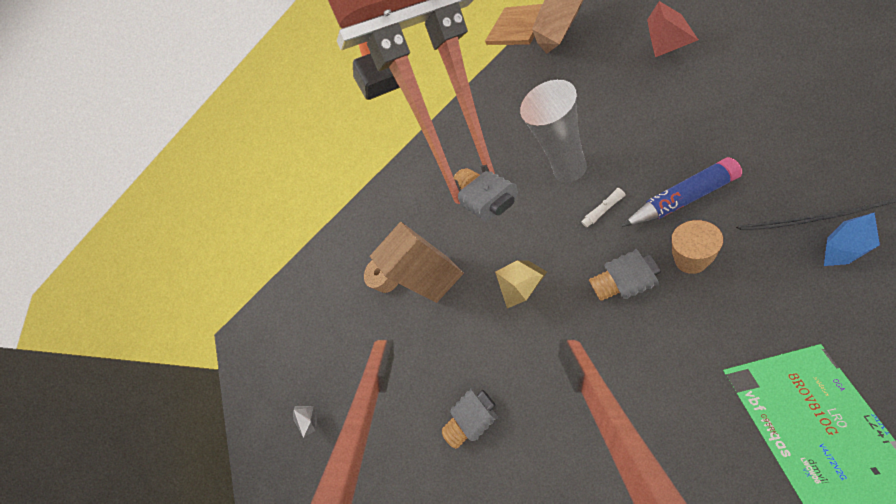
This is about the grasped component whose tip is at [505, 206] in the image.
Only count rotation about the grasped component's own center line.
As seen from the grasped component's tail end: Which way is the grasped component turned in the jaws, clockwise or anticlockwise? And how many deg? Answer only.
Clockwise, 10°

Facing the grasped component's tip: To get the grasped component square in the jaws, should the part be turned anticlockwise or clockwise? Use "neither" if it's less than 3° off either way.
Clockwise

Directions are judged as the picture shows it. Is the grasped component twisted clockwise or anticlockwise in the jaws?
Anticlockwise
